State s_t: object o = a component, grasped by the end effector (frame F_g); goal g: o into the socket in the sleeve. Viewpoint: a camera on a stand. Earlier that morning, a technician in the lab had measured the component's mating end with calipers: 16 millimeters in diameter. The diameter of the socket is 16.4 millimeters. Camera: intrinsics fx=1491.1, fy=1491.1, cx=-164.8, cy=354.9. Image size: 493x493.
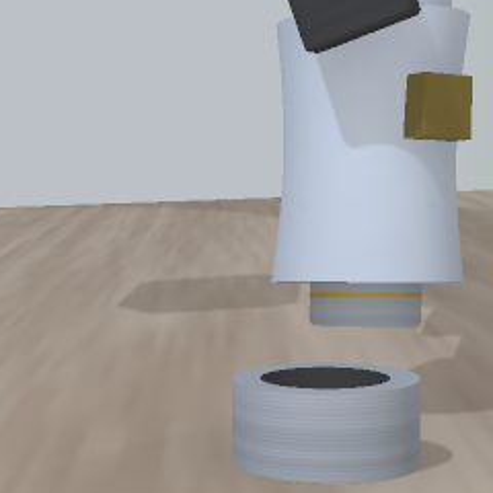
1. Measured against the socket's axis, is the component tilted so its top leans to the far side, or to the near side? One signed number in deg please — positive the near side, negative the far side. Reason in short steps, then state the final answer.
If it were straight, the component would be seen about 82° from end-on
It's seen about 89° from end-on
Its top leans 89 - 82 = 7° to the far side, so its tip points to the near side
Answer: -7
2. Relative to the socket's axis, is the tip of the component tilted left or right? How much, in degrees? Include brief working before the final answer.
Tip at (364, 326)
30 mm back along its center line: (369, 127)
If it were straight, that would be at (365, 126)
The difference has a component of 4.3 px right
At about 7.1 px/mm, that's 4.3 / 7.1 = 0.6 mm
Its top leans asin(0.6 / 30) = 1° that way, so its tip points left
Answer: 1° left
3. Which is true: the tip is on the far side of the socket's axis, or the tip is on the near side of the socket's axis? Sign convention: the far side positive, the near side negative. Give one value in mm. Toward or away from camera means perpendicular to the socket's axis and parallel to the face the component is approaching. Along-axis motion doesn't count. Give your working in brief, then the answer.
Tip at (364, 326), socket at (324, 377)
Gap along the axis ≈ 2.0 mm
Pushed straight in, it lands at (364, 339)
Its miss has a component of 38.4 px to the far side
Scale that way ≈ 1.15 px/mm
Offset = 38.4 / 1.15 = 33.4 mm
Answer: 33.4
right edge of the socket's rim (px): (390, 377)
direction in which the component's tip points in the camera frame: [-0.01, 1.00, 0.04]
